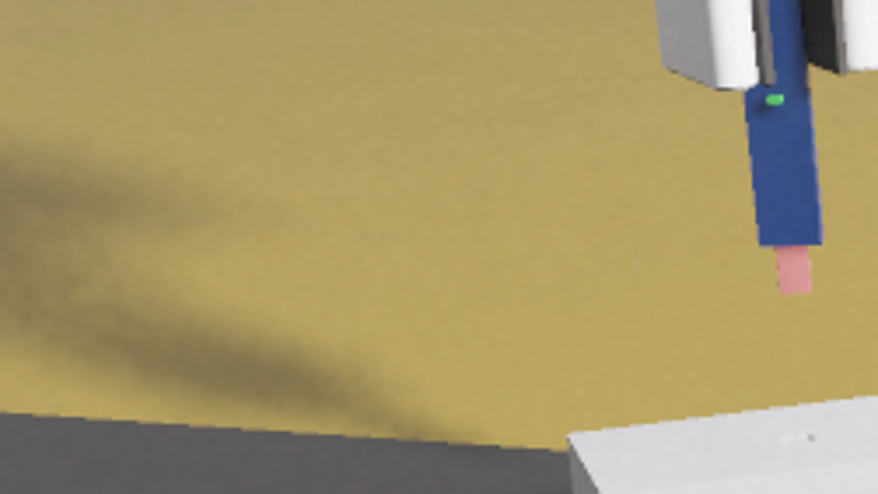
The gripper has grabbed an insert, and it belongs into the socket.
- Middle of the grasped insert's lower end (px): (796, 291)
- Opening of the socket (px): (797, 438)
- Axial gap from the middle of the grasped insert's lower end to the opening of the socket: 19.9 mm
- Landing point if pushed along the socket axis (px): (804, 440)
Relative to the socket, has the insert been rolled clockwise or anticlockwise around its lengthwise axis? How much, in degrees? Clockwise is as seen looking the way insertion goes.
Hard to tell from this view: somewhere between 33° clockwise and 17° anticlockwise. I'd look again from closer, or from another side.
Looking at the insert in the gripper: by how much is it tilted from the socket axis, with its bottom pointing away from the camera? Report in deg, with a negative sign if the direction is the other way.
0
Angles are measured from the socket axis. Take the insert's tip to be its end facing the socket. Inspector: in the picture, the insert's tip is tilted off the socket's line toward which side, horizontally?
Right
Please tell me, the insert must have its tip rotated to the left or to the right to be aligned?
To the left.
